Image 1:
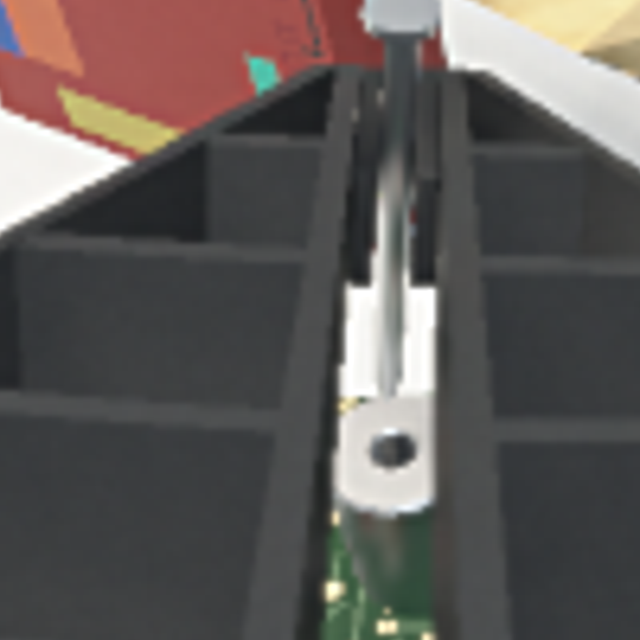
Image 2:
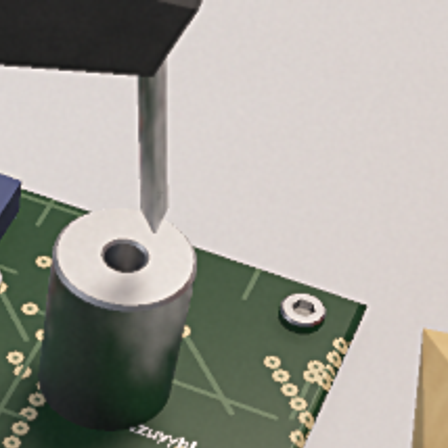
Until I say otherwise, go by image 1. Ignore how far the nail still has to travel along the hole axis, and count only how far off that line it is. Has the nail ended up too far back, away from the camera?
Yes
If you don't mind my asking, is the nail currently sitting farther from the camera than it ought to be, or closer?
farther
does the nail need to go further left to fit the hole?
yes
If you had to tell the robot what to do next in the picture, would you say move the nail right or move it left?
I'd say move it left.
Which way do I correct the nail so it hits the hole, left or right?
left
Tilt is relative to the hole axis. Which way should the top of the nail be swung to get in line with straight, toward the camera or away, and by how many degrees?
Away from the camera, 8°
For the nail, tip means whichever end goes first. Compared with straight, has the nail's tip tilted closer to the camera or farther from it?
Farther from the camera.
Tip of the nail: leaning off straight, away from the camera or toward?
Away
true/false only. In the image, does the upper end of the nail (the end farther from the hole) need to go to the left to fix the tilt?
true
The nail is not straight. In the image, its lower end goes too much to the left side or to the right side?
left
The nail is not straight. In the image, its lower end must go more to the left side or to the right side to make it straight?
right
